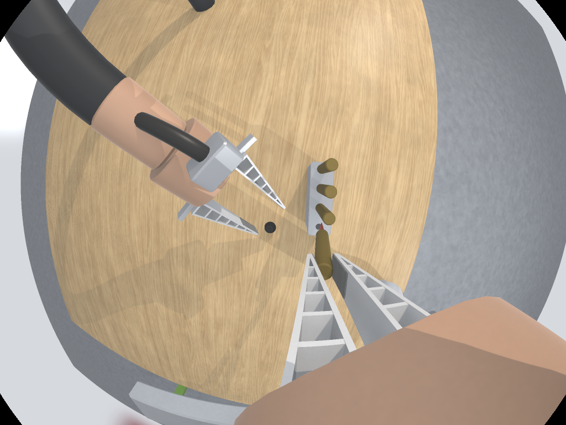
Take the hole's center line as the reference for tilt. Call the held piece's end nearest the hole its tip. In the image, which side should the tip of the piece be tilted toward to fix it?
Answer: Left
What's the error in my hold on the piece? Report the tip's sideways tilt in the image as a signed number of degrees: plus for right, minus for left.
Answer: 6°
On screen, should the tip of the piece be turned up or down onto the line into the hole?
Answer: down
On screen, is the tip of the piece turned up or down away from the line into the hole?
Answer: up
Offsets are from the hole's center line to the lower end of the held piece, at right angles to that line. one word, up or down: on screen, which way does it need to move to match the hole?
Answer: down
